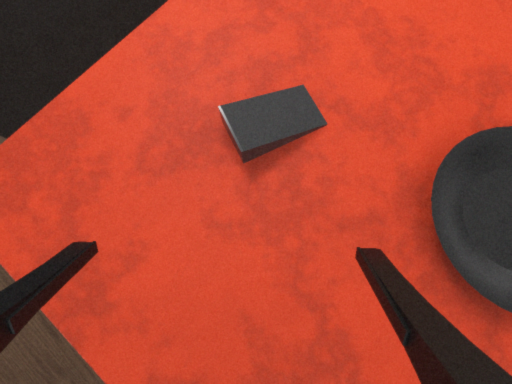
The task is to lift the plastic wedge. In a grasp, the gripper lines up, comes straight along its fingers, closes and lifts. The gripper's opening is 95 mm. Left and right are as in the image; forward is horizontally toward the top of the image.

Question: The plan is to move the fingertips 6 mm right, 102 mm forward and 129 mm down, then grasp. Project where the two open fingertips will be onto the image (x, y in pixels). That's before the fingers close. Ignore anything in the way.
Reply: (200, 141) and (304, 142)

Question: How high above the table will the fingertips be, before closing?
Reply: 13 mm

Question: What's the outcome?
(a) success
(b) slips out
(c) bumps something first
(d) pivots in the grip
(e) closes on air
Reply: b

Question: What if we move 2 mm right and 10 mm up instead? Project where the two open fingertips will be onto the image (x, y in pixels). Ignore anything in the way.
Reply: (85, 244) and (370, 250)

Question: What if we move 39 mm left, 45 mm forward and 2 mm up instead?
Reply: (15, 134) and (248, 137)
